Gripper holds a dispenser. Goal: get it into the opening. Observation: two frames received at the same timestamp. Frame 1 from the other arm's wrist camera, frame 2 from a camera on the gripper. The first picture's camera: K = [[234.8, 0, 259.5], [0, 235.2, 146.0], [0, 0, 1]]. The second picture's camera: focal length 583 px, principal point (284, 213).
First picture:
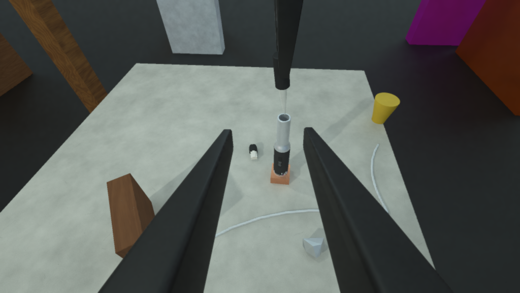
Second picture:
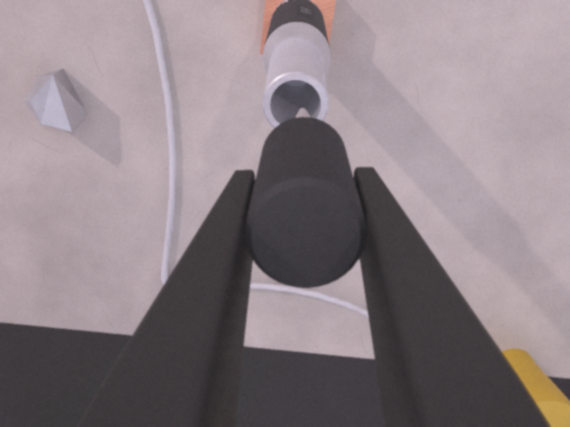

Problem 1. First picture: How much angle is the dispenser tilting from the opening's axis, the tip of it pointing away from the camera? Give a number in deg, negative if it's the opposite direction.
1
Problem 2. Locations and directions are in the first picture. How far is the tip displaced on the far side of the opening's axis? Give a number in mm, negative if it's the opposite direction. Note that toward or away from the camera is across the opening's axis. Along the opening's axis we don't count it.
2.2
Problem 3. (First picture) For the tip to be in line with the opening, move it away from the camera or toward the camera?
Toward
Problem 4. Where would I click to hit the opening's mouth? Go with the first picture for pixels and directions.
(284, 117)
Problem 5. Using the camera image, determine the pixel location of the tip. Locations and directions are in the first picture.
(284, 114)
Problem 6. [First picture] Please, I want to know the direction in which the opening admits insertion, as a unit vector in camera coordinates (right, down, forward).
[0.03, 0.67, 0.74]
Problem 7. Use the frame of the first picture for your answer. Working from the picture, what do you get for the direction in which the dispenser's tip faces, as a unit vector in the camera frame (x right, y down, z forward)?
[0.13, 0.67, 0.73]
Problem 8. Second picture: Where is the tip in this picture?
(302, 112)
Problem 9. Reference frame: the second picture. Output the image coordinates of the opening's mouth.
(295, 105)
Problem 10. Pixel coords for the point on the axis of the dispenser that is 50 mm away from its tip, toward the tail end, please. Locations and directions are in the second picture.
(304, 164)
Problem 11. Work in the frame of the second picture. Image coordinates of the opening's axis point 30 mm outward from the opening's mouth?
(294, 143)
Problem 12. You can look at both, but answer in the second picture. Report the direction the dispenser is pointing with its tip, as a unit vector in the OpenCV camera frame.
[0.02, -0.38, 0.93]
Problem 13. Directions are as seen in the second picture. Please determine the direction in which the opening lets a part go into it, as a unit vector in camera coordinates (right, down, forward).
[0.02, -0.47, 0.88]
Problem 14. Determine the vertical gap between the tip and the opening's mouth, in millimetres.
3.4 mm
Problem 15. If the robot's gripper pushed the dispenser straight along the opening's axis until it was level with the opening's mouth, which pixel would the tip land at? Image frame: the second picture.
(302, 108)
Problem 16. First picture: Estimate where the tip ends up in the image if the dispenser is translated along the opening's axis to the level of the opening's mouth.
(284, 116)
